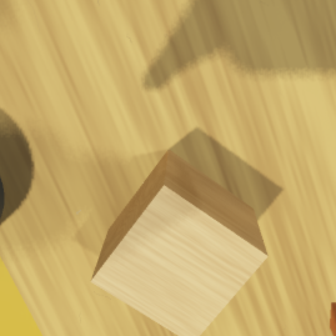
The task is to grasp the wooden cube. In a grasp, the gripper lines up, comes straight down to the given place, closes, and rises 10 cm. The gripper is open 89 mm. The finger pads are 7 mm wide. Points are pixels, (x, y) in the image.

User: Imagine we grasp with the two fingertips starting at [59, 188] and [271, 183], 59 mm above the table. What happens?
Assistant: The fingers miss it, and close on air.
